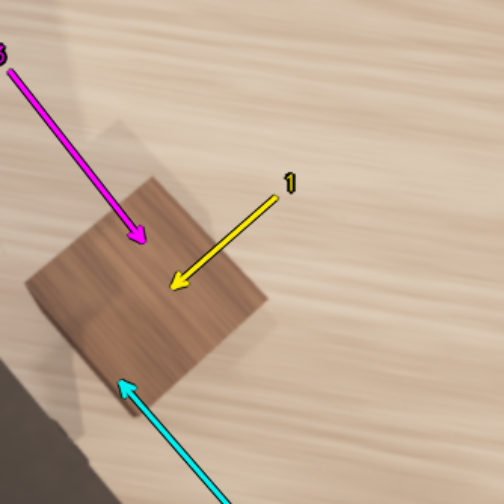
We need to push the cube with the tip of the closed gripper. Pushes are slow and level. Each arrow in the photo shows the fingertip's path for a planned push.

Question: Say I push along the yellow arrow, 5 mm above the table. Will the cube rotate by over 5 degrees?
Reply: No.
